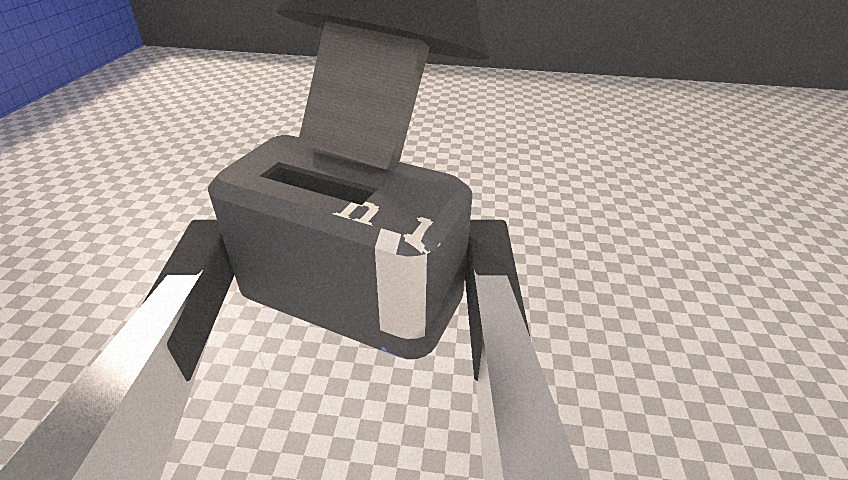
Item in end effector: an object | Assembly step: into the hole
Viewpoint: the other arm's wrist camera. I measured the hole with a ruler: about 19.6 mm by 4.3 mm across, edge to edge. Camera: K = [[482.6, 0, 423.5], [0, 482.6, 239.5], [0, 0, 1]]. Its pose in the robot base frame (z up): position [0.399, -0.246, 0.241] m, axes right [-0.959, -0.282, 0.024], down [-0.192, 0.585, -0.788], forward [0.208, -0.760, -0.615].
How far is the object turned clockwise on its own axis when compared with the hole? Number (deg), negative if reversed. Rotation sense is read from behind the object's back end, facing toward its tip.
1

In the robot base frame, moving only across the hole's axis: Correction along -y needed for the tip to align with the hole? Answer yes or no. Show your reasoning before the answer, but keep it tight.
Move right ≈ -5.5 mm, along [-0.88, -0.47, 0.01]
Move to the far side ≈ -5.5 mm, along [0.47, -0.88, 0.01]
y: -5.5 × -0.47 + -5.5 × -0.88 = 7.4 mm
=> No

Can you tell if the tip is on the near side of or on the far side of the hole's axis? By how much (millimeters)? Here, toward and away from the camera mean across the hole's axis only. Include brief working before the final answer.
Tip at x=346, y=157, hole at x=317, y=182
Gap along the axis ≈ 1.4 mm
Pushed straight in, it lands at x=347, y=163
Its miss has a component of 15.9 px to the far side
Scale that way ≈ 2.88 px/mm
Offset = 15.9 / 2.88 = 5.5 mm
=> 5.5 mm to the far side

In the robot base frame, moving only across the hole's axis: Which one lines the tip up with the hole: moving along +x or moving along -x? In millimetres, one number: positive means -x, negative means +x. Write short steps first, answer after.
Move right ≈ -5.5 mm, along [-0.88, -0.47, 0.01]
Move to the far side ≈ -5.5 mm, along [0.47, -0.88, 0.01]
x: -5.5 × -0.88 + -5.5 × 0.47 = 2.3 mm
=> -2.3

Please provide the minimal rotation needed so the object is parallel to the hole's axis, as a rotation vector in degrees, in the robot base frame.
[-31, 7, 0]

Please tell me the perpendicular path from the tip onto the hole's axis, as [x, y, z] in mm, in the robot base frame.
[2.3, 7.5, -0.1]

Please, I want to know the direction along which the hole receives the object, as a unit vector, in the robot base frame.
[-0.01, -0.02, -1.00]

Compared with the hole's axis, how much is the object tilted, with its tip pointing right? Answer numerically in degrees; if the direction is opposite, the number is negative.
-20

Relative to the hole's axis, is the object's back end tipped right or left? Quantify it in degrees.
20° right

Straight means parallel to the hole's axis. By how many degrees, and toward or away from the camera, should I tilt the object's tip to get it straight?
25 degrees, away from the camera.

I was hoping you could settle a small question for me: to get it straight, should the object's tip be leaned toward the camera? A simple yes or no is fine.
No
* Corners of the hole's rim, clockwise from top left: x=263, y=175, x=279, y=164, x=373, y=189, x=360, y=202
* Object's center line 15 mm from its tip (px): x=366, y=73
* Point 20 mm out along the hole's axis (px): x=300, y=66
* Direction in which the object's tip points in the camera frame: [-0.27, 0.95, 0.17]
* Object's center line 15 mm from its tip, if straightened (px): x=338, y=74
